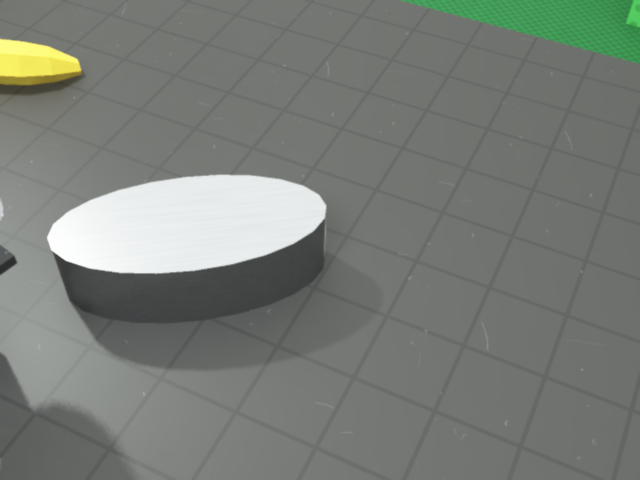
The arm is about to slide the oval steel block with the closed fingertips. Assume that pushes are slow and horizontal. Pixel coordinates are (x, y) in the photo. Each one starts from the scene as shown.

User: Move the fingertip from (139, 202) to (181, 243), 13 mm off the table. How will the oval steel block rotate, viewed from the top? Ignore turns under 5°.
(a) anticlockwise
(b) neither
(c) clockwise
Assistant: b

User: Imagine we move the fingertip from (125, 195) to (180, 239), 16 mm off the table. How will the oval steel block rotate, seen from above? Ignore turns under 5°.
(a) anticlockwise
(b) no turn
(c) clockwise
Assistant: b

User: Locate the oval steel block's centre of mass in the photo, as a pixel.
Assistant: (193, 247)

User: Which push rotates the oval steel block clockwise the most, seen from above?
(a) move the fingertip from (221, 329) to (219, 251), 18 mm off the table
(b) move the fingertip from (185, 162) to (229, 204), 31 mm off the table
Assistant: (b)
